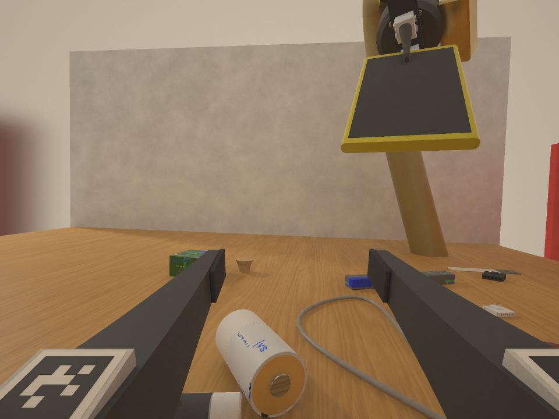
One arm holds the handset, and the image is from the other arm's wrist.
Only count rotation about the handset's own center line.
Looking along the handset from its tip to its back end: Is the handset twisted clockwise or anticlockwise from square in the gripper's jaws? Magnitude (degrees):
Clockwise, 12 deg
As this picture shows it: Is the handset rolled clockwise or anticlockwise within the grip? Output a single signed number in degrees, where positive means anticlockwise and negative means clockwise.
-12
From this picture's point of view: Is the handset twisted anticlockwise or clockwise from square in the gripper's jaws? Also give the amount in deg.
Clockwise, 12 deg
